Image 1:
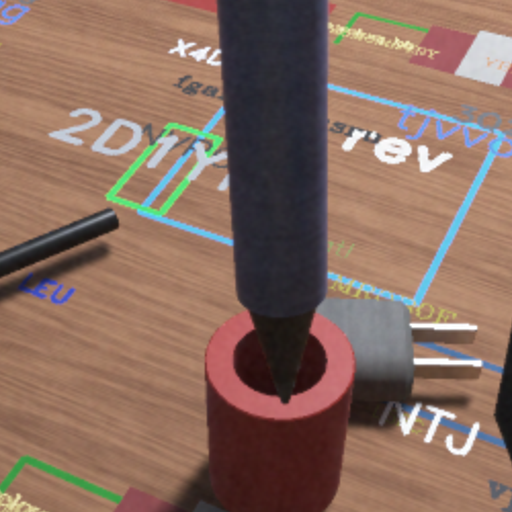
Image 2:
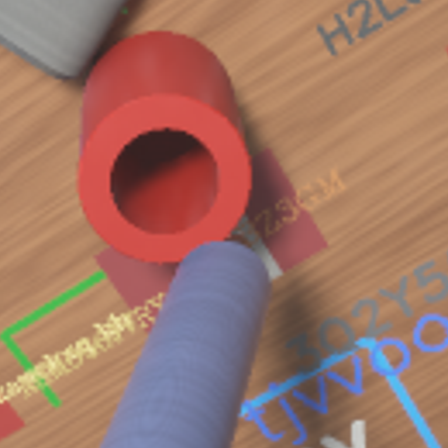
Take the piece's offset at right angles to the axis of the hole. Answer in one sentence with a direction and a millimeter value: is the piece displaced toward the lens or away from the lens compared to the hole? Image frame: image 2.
It is displaced 10 mm away from the lens.

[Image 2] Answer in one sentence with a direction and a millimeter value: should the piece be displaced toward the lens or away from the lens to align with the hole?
It should be displaced 10 mm toward the lens.

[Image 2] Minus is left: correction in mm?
-13 mm

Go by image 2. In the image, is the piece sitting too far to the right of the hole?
Yes

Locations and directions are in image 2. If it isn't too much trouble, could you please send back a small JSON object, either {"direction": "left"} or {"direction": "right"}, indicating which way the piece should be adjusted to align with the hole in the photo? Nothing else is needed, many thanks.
{"direction": "left"}

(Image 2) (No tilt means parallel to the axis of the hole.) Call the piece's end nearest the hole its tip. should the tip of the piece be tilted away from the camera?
no

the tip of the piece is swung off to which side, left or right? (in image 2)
right

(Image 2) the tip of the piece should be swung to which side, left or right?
left
